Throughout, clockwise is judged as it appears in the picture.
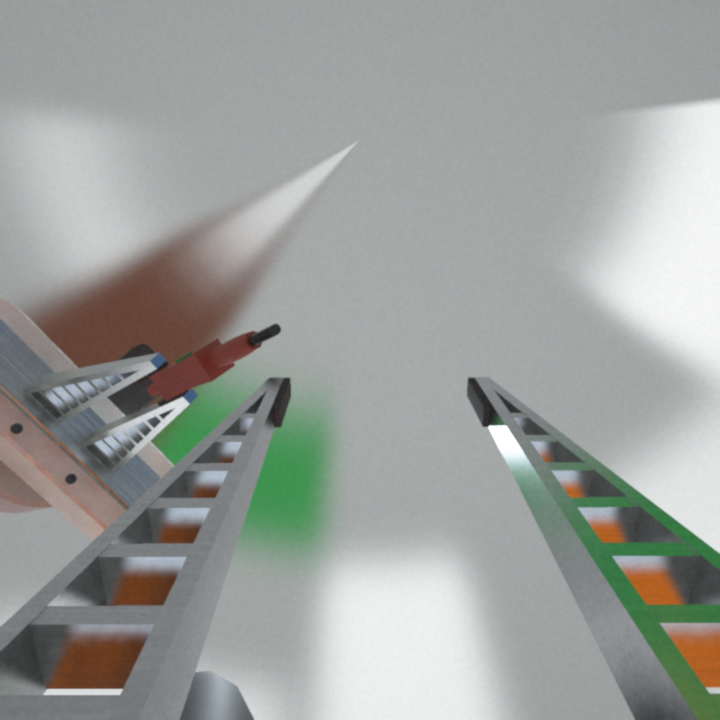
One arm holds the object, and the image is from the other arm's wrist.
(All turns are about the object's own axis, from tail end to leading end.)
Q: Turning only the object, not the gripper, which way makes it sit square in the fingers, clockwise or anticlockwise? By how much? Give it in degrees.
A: anticlockwise, 10 degrees
